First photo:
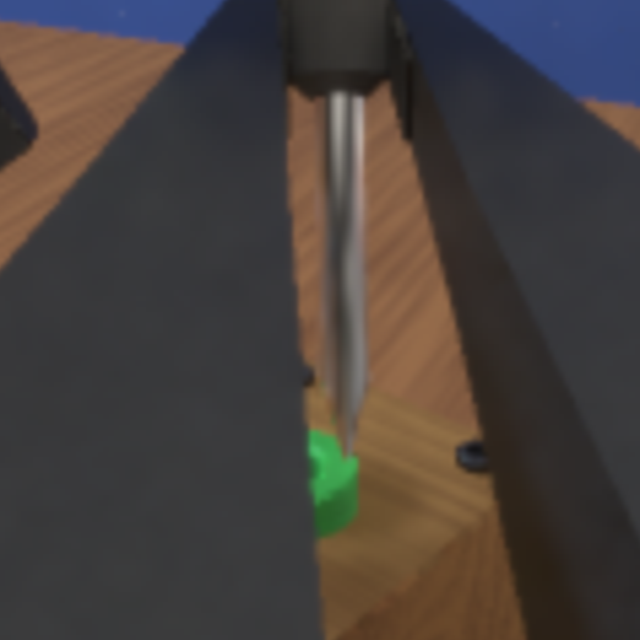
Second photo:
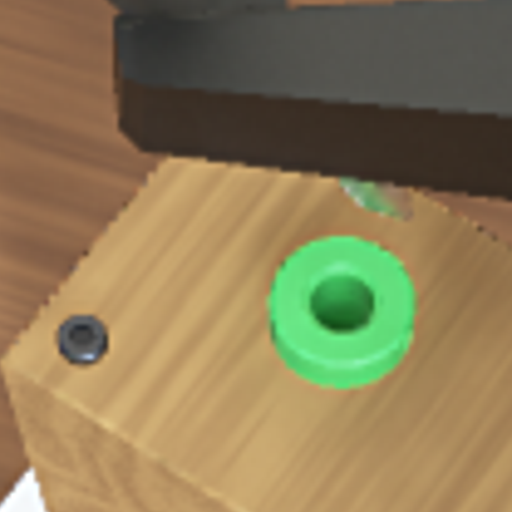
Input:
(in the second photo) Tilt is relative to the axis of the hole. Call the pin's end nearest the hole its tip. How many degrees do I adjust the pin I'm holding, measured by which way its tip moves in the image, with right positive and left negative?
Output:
-25°

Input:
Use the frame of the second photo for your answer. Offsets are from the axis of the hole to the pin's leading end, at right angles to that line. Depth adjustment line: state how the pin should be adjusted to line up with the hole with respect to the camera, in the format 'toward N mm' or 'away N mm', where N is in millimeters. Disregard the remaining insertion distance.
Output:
toward 6.2 mm

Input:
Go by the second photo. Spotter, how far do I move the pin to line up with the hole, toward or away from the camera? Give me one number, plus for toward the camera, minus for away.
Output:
+6.2 mm

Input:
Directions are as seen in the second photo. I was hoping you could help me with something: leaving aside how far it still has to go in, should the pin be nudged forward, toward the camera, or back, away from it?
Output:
forward

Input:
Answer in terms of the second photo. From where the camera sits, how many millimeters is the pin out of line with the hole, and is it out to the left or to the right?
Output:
5.1 mm, to the right
